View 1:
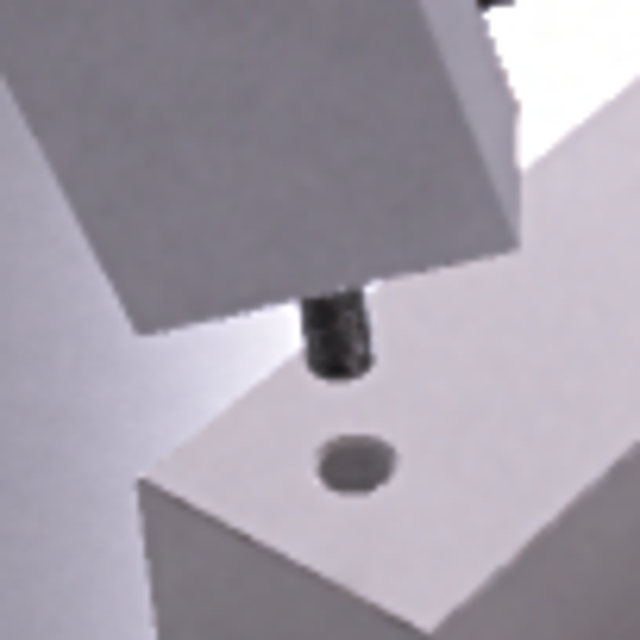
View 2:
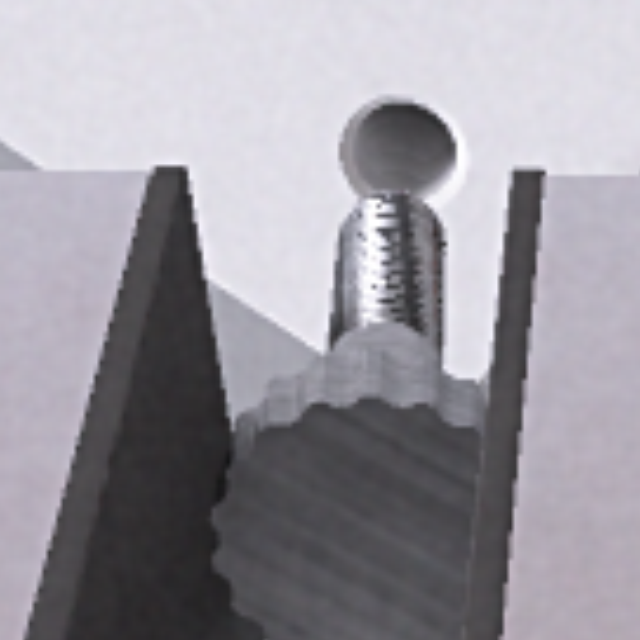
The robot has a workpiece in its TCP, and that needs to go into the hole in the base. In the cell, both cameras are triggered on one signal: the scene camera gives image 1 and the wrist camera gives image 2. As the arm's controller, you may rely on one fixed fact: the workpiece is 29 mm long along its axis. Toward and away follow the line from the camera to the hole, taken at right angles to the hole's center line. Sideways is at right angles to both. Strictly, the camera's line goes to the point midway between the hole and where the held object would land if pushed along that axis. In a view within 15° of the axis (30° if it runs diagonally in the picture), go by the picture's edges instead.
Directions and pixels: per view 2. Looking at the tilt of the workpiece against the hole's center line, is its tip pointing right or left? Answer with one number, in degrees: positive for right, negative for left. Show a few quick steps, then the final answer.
Tip at (392, 237)
20 mm back along its center line: (380, 429)
If it were straight, that would be at (335, 415)
The difference has a component of 47.4 px right
At about 25.25 px/mm, that's 47.4 / 25.25 = 1.9 mm
Its tail end leans asin(1.9 / 20) = 5° that way, so its tip points left
=> -5
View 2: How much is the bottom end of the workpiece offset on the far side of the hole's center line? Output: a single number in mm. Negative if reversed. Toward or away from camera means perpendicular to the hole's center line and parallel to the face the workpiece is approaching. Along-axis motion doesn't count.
0.0
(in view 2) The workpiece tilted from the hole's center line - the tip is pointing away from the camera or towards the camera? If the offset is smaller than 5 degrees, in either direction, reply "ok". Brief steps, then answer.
Tip at (392, 237)
20 mm back along its center line: (380, 429)
If it were straight, that would be at (335, 415)
The difference has a component of 0.2 px away from the camera
At about 22.47 px/mm, that's 0.2 / 22.47 = 0.0 mm
Its tail end leans asin(0.0 / 20) = 0° that way
=> ok
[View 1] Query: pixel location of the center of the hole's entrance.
(354, 464)
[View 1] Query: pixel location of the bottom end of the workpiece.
(341, 358)
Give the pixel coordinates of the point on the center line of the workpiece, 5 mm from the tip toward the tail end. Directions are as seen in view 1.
(334, 308)
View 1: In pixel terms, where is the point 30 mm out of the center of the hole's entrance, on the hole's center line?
(329, 130)
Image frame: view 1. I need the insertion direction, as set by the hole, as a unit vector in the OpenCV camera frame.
[0.02, 0.73, 0.69]
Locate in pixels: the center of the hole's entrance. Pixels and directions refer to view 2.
(403, 155)
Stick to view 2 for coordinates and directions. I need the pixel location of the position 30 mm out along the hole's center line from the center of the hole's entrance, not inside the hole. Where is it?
(320, 402)
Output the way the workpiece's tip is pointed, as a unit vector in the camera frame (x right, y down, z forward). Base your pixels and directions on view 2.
[-0.13, -0.49, 0.86]
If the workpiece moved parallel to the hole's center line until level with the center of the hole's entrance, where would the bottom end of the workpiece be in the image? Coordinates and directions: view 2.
(417, 161)
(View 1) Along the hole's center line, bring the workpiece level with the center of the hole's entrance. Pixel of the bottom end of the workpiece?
(350, 470)
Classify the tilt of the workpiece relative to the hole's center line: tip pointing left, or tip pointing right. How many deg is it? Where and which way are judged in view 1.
2 degrees right
